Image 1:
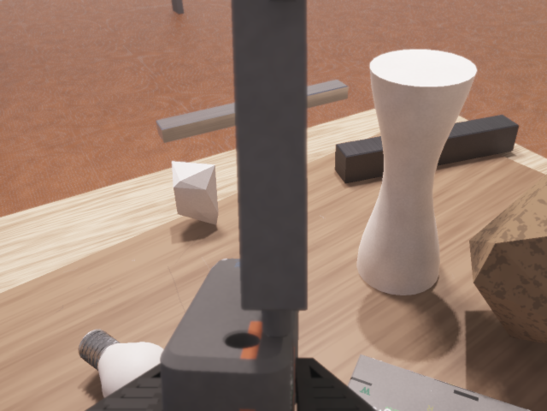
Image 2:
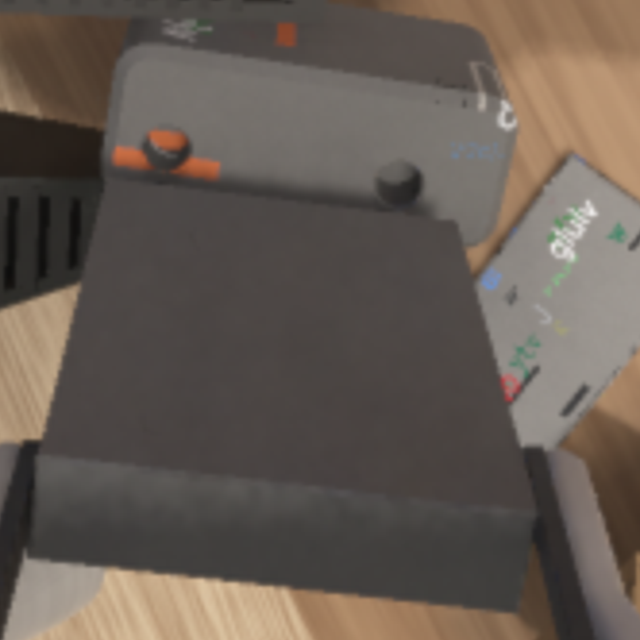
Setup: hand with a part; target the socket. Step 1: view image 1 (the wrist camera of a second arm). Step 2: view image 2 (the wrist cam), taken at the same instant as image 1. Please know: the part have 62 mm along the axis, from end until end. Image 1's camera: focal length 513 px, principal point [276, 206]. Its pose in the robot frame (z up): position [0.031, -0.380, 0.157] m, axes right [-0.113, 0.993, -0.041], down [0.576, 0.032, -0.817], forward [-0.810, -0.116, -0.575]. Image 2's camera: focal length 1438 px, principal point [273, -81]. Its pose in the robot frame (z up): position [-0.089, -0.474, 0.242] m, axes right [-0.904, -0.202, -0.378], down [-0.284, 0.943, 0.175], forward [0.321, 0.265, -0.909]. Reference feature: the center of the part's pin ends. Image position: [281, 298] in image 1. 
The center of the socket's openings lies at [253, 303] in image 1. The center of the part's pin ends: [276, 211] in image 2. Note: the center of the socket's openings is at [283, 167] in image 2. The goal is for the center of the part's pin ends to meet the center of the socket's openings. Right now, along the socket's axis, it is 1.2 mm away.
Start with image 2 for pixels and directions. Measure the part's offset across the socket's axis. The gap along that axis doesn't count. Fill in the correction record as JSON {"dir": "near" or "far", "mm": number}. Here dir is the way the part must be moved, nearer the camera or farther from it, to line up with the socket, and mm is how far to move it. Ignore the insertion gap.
{"dir": "near", "mm": 5.5}
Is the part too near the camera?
No
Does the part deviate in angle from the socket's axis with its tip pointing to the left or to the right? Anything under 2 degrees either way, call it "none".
none
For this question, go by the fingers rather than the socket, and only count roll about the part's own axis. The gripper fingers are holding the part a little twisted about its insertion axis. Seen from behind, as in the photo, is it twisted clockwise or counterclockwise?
Clockwise
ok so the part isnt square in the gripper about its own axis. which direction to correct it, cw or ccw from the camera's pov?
ccw
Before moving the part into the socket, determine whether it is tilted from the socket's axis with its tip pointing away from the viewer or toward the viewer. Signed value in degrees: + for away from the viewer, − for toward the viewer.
+1
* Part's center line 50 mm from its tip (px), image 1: [277, 33]
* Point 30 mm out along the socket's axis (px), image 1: [252, 153]
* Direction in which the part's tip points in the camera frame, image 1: [0.02, 0.98, 0.21]
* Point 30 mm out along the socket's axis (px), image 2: [282, 291]
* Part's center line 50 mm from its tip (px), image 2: [280, 453]
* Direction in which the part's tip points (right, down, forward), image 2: [-0.01, -0.25, 0.97]
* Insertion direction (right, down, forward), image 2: [0.01, -0.27, 0.96]
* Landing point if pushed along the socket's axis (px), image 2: [276, 207]
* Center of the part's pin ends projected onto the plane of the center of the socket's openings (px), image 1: [281, 304]
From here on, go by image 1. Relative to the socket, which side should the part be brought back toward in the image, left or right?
Left
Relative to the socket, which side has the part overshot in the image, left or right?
Right
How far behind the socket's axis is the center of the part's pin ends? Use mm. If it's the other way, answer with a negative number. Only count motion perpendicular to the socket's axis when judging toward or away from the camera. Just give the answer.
-0.5
